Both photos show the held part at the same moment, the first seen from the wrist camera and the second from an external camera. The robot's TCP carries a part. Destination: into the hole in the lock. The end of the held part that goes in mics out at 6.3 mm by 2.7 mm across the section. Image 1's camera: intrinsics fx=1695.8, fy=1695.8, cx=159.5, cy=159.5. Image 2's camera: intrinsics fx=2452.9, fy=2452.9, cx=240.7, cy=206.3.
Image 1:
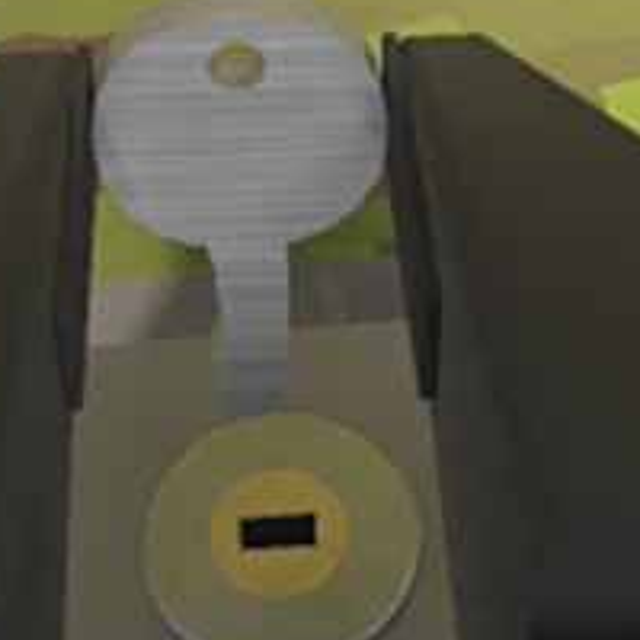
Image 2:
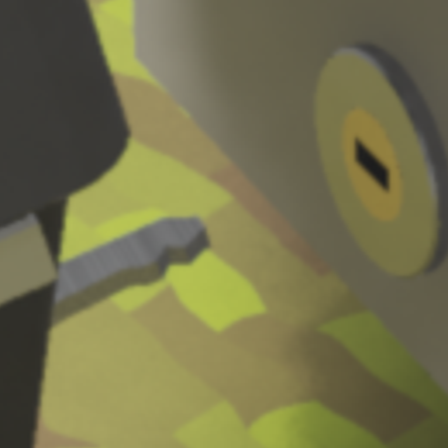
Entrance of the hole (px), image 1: (277, 531)
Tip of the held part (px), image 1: (250, 405)
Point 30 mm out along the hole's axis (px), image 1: (233, 356)
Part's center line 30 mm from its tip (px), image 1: (238, 111)
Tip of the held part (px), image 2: (205, 230)
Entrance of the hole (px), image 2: (372, 165)
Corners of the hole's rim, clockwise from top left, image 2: (355, 135), (389, 168), (388, 195), (355, 161)
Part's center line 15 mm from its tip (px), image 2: (71, 290)
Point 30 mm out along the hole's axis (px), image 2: (114, 247)
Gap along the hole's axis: 19.8 mm
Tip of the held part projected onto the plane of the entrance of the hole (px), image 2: (371, 177)
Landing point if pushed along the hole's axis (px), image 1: (277, 516)
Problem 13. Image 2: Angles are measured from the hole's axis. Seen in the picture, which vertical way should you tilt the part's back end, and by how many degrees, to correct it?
Up, 6.2°
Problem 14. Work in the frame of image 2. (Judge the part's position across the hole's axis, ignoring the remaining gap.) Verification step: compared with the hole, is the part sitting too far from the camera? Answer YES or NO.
YES
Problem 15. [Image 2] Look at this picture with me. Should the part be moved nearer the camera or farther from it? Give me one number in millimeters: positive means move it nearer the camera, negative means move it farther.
+1.0 mm
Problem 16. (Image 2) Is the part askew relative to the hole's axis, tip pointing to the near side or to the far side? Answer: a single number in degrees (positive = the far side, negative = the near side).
-12.7
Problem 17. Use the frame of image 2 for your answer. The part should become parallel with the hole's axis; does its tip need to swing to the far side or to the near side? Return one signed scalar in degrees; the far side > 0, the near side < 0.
12.7
